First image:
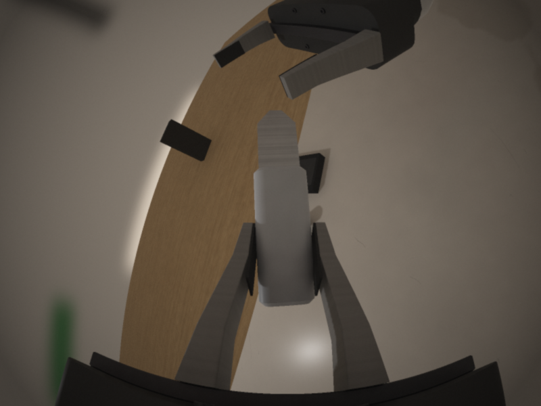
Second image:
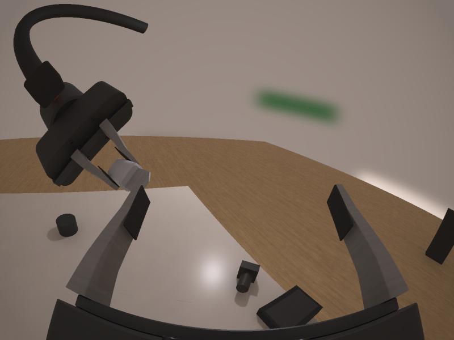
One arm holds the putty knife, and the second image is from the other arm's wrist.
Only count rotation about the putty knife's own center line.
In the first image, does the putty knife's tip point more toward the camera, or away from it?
Away
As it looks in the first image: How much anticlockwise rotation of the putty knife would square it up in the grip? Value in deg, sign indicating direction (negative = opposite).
4
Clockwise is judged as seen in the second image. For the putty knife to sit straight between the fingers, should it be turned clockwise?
Yes
